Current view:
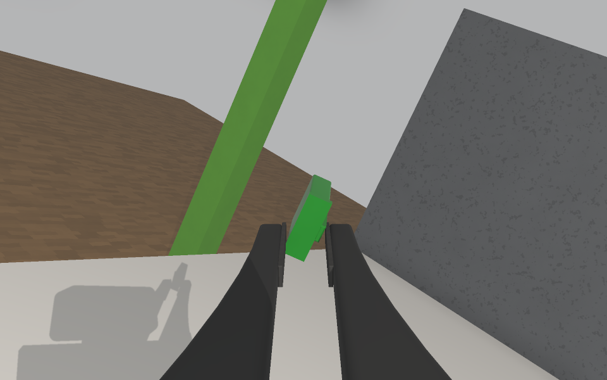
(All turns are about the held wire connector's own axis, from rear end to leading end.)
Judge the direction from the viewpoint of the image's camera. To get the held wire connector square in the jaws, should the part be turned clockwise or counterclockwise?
Counterclockwise
